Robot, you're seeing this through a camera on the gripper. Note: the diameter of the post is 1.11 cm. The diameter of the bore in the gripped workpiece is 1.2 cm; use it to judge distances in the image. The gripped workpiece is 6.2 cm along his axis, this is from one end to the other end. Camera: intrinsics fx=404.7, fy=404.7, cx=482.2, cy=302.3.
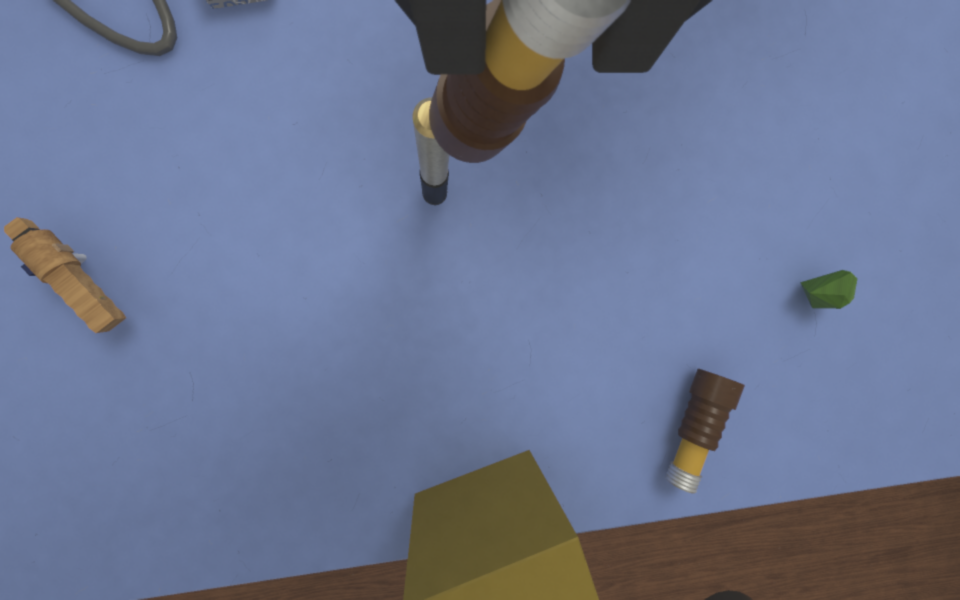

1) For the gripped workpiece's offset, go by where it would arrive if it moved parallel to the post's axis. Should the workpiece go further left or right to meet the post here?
left

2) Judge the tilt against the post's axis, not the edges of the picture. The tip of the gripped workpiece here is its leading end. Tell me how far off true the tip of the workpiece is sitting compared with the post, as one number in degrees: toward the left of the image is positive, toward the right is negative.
9°

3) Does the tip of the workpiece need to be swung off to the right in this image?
Yes.

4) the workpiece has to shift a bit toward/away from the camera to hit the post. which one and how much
away, 0.6 mm

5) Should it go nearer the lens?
No

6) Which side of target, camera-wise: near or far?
Near.

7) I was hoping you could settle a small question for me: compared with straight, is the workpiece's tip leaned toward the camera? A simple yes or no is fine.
No

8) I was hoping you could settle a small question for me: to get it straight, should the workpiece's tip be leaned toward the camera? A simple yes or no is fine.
Yes
